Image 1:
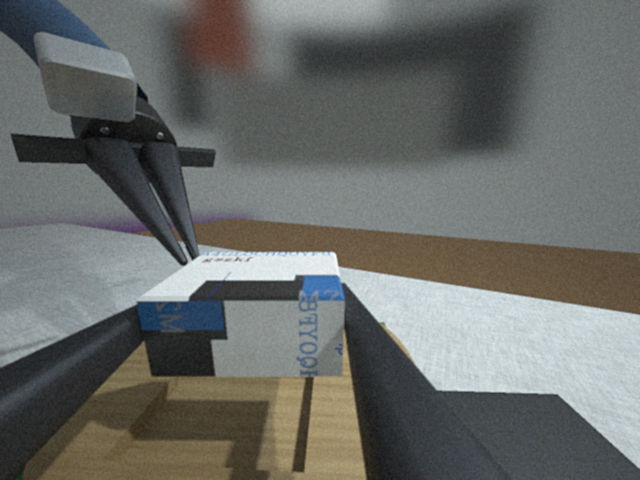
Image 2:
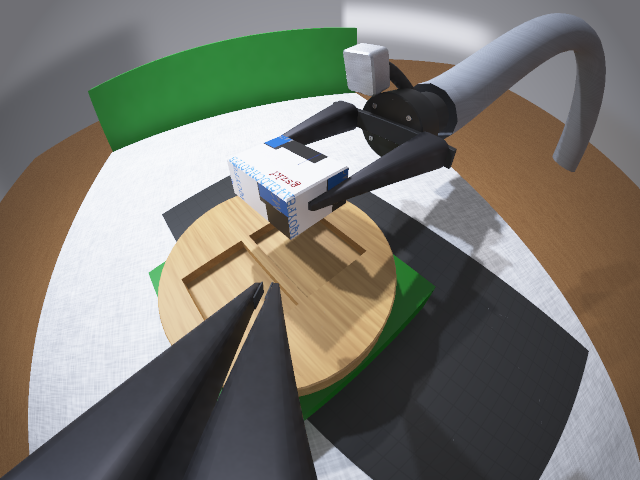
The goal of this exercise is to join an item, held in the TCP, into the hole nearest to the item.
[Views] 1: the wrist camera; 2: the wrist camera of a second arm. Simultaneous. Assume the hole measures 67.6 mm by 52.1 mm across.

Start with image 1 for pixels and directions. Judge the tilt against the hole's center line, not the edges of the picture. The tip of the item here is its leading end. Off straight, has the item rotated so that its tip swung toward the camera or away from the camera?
Away from the camera
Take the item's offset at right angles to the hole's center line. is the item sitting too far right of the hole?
yes
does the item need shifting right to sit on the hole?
no
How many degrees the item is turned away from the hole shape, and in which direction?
3° counterclockwise
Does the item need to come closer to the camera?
No.
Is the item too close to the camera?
Yes.
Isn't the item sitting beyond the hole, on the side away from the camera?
No
